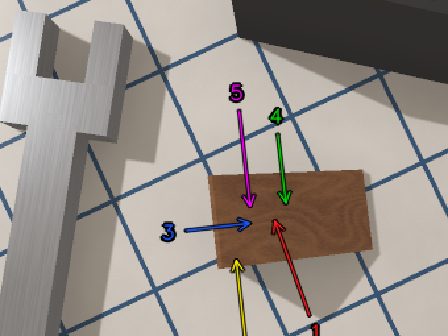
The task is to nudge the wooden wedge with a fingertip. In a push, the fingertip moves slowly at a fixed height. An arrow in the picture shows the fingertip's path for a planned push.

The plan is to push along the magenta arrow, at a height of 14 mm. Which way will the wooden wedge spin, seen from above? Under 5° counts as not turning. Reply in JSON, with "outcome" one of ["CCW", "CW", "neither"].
{"outcome": "CCW"}
